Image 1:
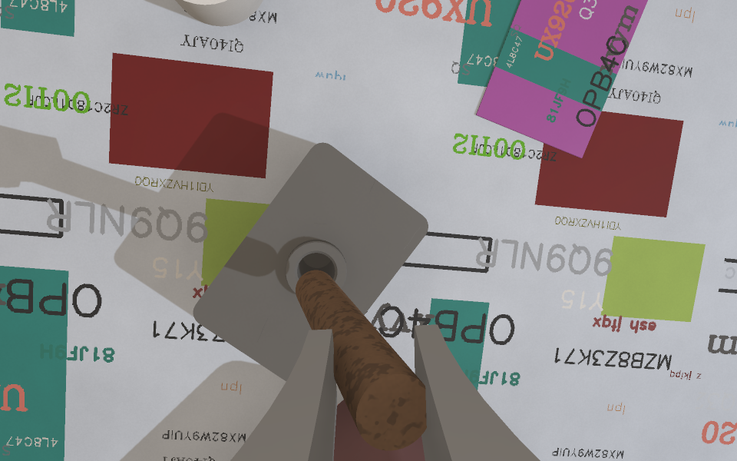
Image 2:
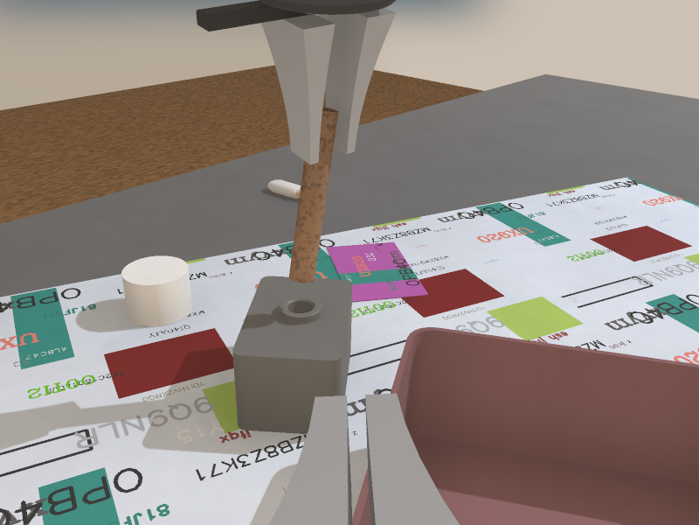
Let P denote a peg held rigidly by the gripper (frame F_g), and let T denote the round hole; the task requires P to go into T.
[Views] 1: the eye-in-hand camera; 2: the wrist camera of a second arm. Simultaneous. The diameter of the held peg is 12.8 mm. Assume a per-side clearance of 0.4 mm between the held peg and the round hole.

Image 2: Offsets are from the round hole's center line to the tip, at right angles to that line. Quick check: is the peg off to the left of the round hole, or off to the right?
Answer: It's off to the right.

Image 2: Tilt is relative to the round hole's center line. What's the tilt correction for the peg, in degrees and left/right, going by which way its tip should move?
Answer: 8° right

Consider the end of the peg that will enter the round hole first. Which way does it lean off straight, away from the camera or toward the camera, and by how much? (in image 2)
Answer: Toward the camera, 5°

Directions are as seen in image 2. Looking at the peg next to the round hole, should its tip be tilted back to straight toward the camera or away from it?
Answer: Its tip should be tilted back away from the camera.

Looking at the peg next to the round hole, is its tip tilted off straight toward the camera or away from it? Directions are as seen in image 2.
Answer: Its tip is tilted off toward the camera.

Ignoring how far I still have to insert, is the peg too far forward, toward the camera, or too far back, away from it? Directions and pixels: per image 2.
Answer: It's too far forward.
